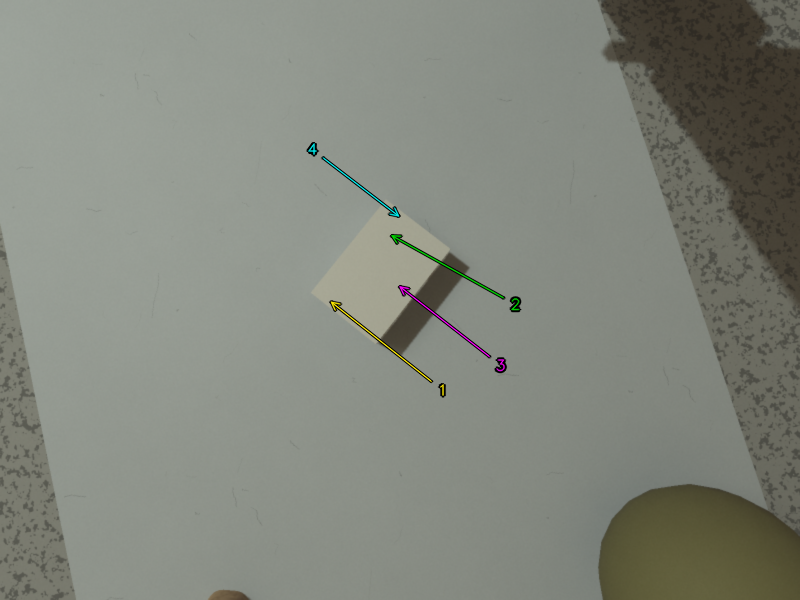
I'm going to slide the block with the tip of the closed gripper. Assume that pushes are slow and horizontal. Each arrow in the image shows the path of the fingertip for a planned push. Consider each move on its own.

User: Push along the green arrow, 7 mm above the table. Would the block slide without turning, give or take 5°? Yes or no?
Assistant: No

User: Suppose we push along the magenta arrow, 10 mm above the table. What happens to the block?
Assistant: It slides along with almost no turn.
